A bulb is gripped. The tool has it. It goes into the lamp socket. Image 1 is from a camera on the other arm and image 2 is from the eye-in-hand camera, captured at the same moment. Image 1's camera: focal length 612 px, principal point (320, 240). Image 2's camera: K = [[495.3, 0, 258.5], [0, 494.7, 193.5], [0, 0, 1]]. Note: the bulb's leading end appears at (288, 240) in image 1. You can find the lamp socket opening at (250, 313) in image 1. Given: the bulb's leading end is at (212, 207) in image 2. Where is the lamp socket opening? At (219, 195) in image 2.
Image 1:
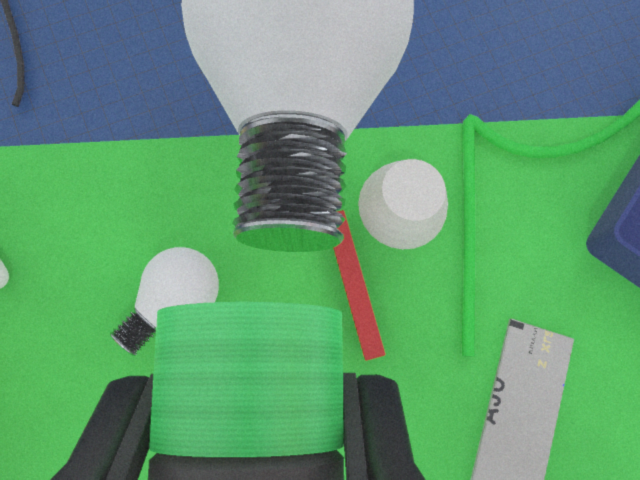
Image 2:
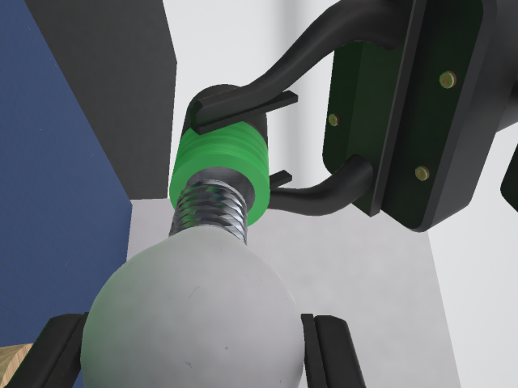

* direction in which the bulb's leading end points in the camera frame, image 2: [-0.01, -0.59, 0.81]
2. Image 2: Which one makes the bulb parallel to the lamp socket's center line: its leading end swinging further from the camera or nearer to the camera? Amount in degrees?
2.1 degrees nearer
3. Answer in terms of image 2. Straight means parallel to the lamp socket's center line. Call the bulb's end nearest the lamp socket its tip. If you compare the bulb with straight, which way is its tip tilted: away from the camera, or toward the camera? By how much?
Away from the camera, 2.1 degrees
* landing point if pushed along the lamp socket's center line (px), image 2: (214, 179)
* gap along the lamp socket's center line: 10.9 mm
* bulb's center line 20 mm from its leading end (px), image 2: (204, 267)
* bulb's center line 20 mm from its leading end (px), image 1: (293, 116)
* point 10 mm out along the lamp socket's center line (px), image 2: (217, 221)
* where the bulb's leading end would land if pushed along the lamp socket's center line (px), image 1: (287, 314)
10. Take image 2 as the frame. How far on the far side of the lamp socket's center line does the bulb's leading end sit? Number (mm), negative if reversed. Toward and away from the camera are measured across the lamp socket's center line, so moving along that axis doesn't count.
-5.0
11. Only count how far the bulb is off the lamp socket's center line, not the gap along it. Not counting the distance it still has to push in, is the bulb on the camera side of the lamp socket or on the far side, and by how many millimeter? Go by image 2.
On the camera side, 5.0 mm.
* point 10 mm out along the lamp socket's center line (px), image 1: (252, 245)
